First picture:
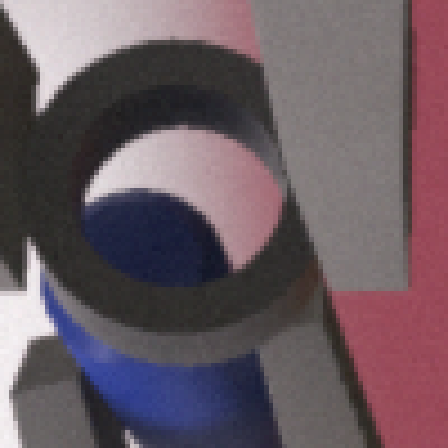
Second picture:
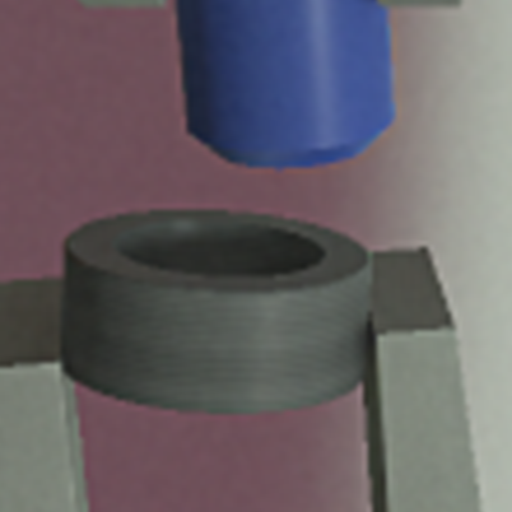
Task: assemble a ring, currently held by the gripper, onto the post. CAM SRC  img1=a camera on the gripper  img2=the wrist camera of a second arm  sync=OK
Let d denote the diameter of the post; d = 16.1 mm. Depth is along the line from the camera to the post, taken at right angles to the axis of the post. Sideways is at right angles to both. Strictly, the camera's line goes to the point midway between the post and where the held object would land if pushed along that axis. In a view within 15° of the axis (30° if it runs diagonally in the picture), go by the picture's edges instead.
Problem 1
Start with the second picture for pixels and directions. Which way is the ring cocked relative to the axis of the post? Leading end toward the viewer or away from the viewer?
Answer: away
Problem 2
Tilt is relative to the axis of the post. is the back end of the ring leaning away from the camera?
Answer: no
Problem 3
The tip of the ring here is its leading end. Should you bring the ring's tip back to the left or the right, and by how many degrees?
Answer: The left, 7°
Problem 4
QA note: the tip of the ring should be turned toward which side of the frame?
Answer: Left
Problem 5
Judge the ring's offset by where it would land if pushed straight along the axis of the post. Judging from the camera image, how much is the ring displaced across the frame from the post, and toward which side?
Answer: 6 mm toward the left
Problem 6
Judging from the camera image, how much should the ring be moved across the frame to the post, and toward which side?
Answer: 6 mm toward the right
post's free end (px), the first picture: [129, 268]
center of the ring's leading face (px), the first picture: [184, 224]
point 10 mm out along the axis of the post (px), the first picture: [103, 223]
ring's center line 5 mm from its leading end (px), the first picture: [181, 204]
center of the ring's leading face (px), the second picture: [219, 247]
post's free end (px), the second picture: [293, 144]
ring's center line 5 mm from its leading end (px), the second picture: [216, 308]
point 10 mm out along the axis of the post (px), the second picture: [302, 264]
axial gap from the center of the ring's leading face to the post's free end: 8 mm
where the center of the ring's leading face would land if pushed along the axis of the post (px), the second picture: [210, 148]
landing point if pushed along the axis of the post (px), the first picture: [203, 261]
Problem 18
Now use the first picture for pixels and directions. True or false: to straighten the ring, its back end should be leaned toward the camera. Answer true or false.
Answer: false
